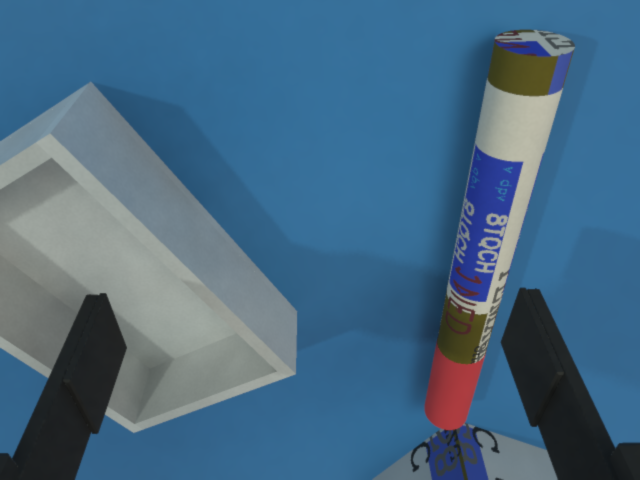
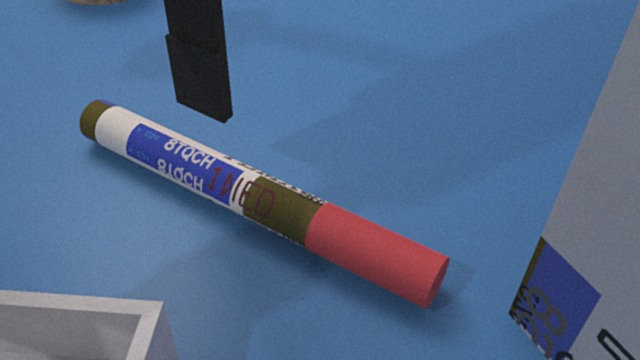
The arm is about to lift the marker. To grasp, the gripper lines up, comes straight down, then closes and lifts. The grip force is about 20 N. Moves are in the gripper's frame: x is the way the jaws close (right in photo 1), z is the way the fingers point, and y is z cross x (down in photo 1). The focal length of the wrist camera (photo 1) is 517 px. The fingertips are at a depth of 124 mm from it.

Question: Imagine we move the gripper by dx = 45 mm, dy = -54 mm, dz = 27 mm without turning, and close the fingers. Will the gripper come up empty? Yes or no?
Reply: No
